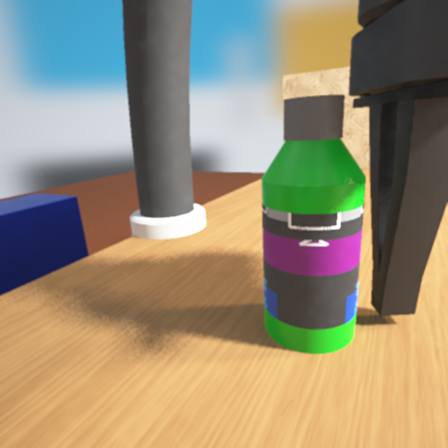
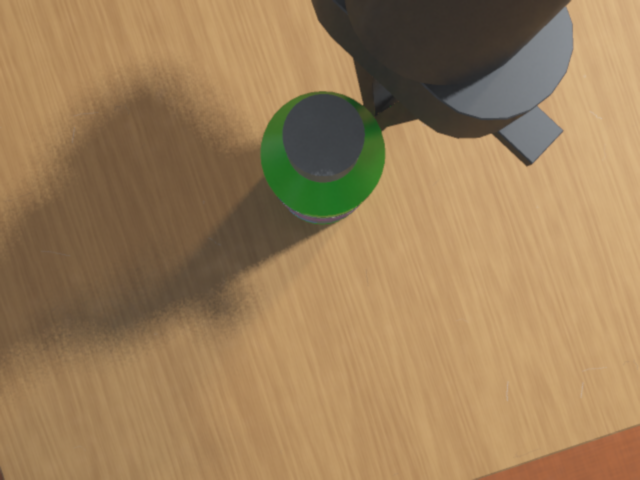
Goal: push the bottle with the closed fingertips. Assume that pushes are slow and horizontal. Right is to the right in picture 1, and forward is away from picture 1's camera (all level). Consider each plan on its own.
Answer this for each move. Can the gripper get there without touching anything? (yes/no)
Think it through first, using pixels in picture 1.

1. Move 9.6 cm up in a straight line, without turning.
Path of the gripper's tip: (392, 308) to (411, 139)
Height above the table: 0.8 cm to 10.4 cm
Nothing is in the way.
Answer: yes

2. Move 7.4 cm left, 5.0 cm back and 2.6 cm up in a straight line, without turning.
Path of the gripper's tip: (392, 308) to (277, 330)
Height above the table: 0.8 cm to 3.4 cm
After 1.6 cm, a finger hits the bottle at (359, 173).
Answer: no

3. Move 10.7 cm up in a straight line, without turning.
Path of the gripper's tip: (392, 308) to (414, 114)
Height above the table: 0.8 cm to 11.5 cm
Nothing is in the way.
Answer: yes
